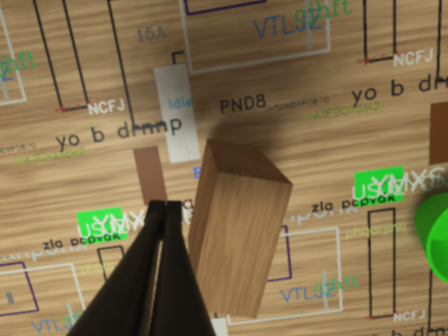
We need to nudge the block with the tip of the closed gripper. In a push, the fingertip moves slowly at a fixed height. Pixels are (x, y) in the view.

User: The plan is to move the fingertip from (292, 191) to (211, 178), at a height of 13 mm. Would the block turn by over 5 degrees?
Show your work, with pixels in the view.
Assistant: In the view, it goes mostly left.
The center of mass is at (228, 215). Projected to the push's height, it's at (223, 199).
The push's line passes above the center of mass.
Pushing left, above the center of mass, turns it counterclockwise.
Answer: Yes
